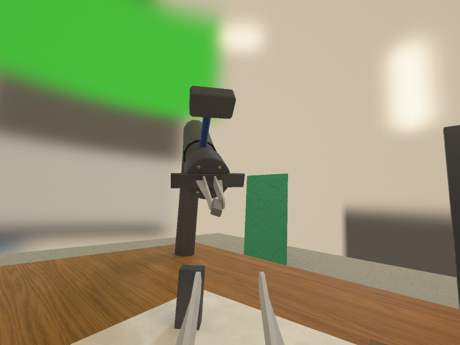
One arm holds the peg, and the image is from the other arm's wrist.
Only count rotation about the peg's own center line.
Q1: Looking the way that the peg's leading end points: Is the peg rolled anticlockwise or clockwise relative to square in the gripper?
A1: anticlockwise
